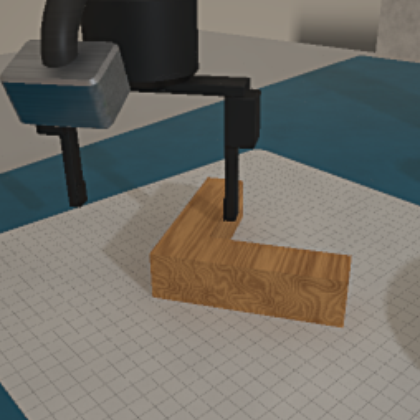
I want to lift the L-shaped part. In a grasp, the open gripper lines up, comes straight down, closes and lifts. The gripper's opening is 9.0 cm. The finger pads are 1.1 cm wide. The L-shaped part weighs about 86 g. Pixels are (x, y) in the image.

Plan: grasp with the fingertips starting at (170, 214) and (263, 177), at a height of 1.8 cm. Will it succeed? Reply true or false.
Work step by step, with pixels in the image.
Way in: clear.
The fingers overlap it by 1.1 cm from their tips.
They meet a corner or a slope.
That's too steep for friction to hold.
Answer: false
